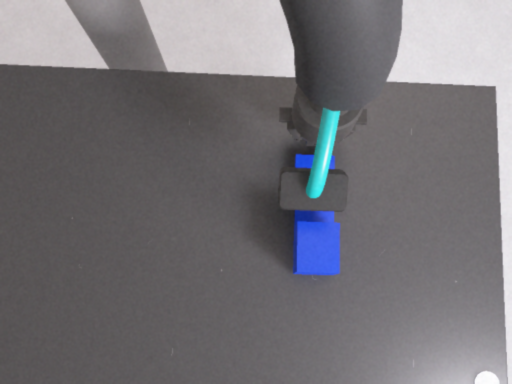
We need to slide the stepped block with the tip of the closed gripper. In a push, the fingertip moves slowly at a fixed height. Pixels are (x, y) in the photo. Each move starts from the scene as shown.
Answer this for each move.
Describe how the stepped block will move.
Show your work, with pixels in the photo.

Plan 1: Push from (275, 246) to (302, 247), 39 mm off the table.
Center of mass: (315, 232)
Looking along the push, its line passes 19 mm right of the center of mass.
Pushing on the right turns it counterclockwise.
Answer: It slides, and turns counterclockwise by about 10° (seen from above).

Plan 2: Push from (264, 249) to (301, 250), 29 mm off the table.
Center of mass: (315, 232)
Looking along the push, its line passes 21 mm right of the center of mass.
Pushing on the right turns it counterclockwise.
Answer: It slides, and turns counterclockwise by about 15° (seen from above).
